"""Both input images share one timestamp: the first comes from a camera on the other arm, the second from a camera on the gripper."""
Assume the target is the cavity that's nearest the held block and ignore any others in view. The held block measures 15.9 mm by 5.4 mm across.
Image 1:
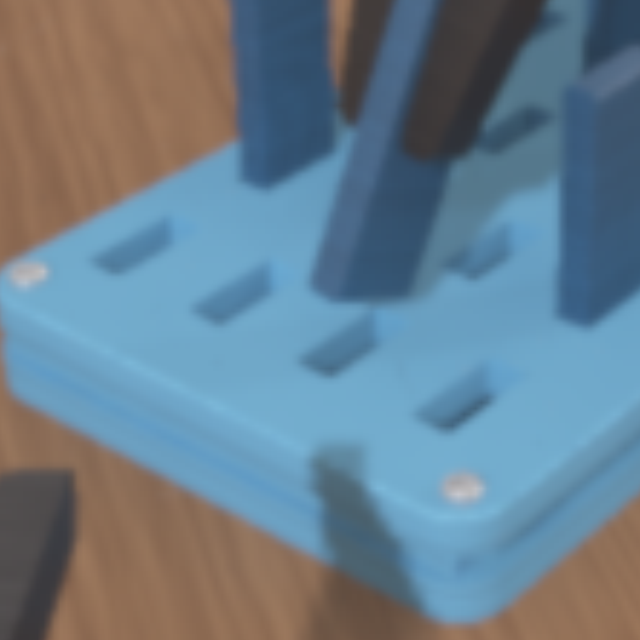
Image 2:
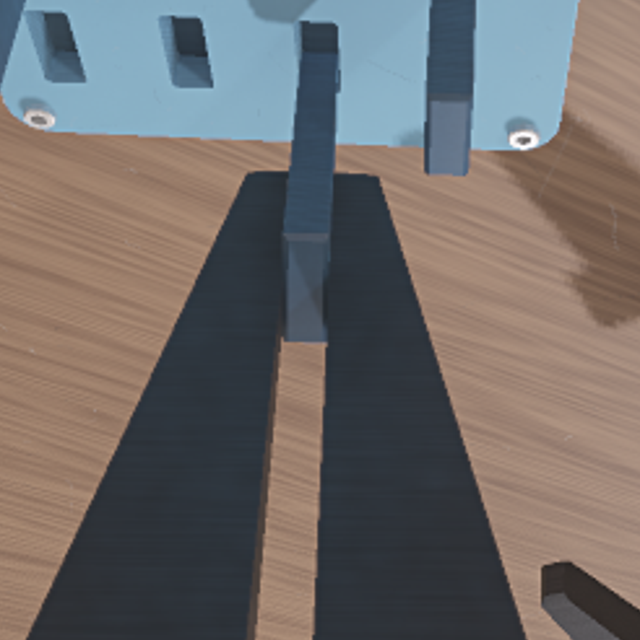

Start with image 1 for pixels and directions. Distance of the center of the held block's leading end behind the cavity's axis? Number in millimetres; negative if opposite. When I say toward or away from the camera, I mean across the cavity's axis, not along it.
0

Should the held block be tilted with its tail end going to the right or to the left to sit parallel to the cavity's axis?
Left

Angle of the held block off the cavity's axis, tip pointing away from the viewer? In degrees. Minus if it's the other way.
-15

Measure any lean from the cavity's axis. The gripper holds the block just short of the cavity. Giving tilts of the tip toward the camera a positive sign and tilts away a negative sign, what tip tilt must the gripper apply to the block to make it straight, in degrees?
-15°

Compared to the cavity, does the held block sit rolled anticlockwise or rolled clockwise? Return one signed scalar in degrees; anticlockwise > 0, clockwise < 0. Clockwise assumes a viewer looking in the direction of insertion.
-2

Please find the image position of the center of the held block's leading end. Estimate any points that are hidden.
(358, 295)

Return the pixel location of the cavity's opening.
(354, 341)

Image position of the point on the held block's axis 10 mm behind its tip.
(380, 225)

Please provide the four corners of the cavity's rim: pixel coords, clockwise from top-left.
(293, 360), (377, 305), (413, 322), (330, 378)

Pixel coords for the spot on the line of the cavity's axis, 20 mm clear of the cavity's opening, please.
(350, 214)

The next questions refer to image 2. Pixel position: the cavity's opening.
(317, 58)

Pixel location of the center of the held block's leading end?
(318, 99)

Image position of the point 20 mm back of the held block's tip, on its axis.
(313, 172)

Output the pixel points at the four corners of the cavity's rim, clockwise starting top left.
(292, 20), (337, 22), (341, 94), (299, 92)

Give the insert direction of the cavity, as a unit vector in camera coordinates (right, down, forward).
[0.05, -0.79, 0.61]

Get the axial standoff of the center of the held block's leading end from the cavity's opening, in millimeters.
8

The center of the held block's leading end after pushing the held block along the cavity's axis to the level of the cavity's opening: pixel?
(323, 58)

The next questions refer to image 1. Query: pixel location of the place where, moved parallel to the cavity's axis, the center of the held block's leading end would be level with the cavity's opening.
(360, 342)

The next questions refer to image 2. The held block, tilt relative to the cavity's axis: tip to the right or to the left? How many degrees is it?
1 deg left

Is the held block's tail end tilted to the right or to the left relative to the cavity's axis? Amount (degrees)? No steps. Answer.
1 deg right
